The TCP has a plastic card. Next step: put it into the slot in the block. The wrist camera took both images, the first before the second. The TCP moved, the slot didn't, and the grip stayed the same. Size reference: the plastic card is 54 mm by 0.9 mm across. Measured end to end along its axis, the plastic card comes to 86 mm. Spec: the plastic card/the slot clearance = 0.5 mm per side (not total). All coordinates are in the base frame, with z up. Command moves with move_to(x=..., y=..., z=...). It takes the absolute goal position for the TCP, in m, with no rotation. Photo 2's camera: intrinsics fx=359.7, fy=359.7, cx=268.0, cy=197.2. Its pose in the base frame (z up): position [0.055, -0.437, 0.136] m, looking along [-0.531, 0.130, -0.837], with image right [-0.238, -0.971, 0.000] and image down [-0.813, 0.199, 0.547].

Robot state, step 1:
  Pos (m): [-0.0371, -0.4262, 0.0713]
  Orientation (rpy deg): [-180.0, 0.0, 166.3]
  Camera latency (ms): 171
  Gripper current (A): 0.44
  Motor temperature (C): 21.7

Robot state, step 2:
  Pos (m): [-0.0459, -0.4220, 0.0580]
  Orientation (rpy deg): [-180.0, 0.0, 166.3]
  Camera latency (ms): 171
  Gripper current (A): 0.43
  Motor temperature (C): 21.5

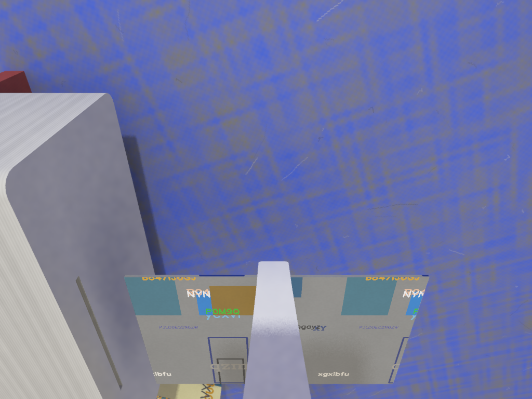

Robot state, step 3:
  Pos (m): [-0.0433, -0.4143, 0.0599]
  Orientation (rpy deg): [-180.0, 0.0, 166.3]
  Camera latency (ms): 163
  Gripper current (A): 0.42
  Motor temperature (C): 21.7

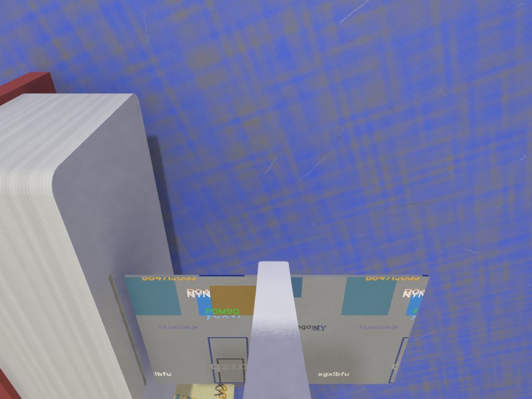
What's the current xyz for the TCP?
[-0.0433, -0.4143, 0.0599]
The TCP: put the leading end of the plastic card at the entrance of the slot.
move_to(x=-0.0424, y=-0.4106, z=0.0601)
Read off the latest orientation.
[-180.0, 0.0, 166.3]
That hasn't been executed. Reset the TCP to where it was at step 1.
move_to(x=-0.0371, y=-0.4262, z=0.0713)
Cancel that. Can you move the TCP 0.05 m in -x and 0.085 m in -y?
move_to(x=-0.0933, y=-0.4993, z=0.0599)
